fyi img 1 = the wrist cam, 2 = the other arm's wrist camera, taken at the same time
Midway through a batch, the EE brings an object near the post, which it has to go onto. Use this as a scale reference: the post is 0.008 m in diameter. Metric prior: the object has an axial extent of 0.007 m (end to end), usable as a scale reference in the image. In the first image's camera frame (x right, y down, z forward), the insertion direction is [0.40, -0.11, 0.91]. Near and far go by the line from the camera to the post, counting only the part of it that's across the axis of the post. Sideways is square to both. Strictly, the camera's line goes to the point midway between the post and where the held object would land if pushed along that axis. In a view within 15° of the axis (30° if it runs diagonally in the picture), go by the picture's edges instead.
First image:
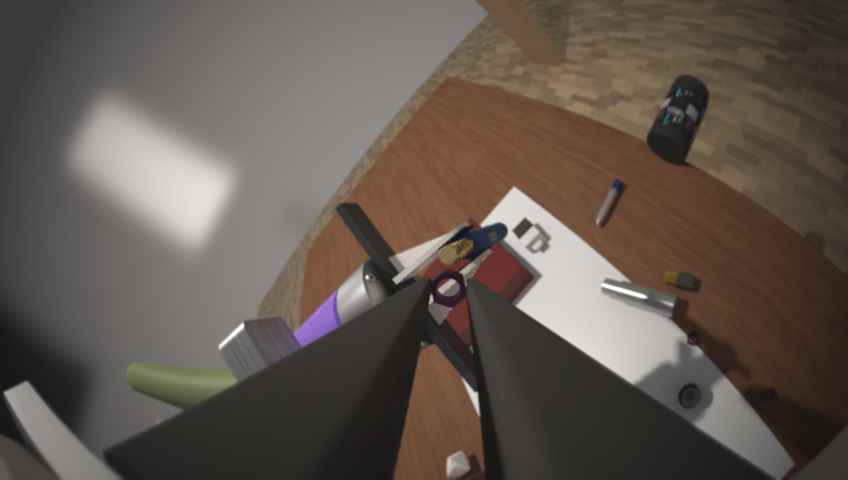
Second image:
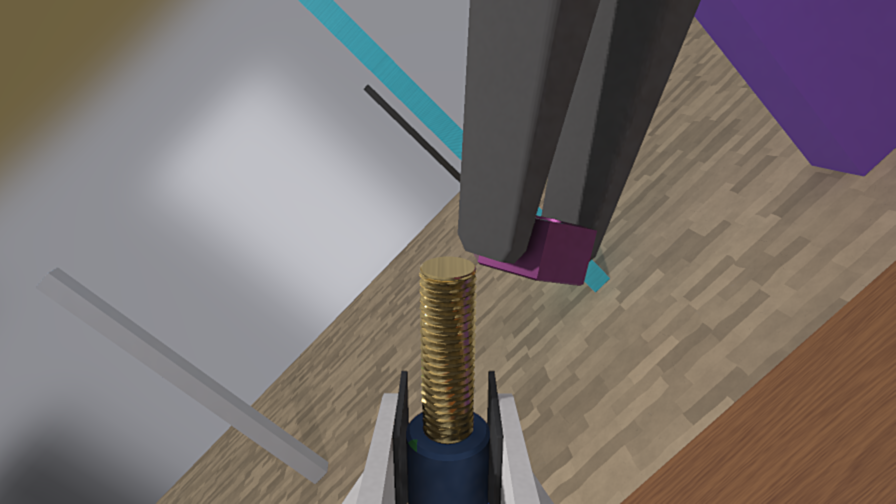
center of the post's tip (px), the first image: (447, 255)
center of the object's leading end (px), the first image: (448, 285)
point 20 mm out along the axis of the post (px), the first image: (428, 264)
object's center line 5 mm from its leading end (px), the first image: (448, 288)
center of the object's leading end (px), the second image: (525, 270)
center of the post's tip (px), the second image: (447, 266)
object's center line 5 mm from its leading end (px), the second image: (534, 231)
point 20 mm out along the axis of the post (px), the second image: (447, 117)
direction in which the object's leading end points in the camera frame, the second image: [-0.21, 0.97, 0.12]
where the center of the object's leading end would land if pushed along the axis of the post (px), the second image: (524, 287)
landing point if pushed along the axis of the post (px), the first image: (450, 284)
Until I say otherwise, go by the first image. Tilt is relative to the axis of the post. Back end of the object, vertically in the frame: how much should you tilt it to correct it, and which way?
10°, up
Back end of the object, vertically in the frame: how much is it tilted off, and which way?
10°, down
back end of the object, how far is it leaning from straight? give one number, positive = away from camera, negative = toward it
-16°
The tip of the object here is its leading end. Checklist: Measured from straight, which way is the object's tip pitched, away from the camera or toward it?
The tip is pitched 16° away from the camera.
